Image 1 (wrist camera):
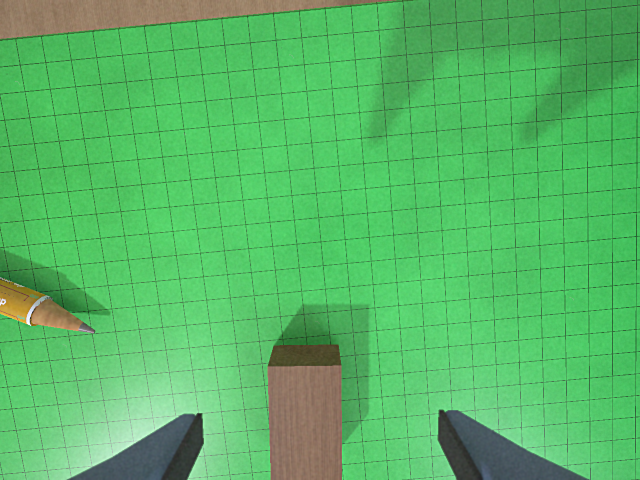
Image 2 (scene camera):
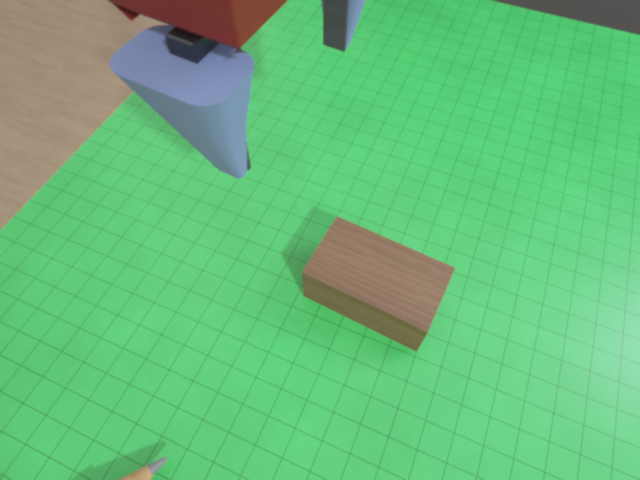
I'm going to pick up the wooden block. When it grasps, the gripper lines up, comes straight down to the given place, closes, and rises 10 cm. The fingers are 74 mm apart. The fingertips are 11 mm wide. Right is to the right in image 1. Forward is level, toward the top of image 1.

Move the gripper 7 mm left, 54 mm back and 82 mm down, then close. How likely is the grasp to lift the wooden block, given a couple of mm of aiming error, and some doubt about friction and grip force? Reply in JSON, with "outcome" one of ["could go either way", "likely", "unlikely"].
{"outcome": "could go either way"}

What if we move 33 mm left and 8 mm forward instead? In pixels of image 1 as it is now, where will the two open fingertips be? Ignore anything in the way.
(98, 402) and (334, 399)

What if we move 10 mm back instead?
(204, 458) and (436, 455)

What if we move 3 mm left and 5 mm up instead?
(188, 438) and (432, 434)

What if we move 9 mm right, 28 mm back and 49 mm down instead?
(258, 420) and (422, 417)
